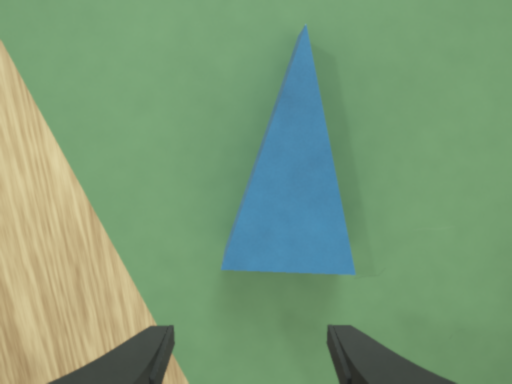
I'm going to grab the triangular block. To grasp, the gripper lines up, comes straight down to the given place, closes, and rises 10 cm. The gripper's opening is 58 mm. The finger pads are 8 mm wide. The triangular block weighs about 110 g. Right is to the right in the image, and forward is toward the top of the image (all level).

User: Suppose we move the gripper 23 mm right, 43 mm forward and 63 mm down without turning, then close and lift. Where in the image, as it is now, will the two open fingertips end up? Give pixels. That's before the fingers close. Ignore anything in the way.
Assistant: (238, 188) and (349, 188)

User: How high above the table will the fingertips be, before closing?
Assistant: 19 mm

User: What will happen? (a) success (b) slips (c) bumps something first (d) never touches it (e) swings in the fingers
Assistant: a
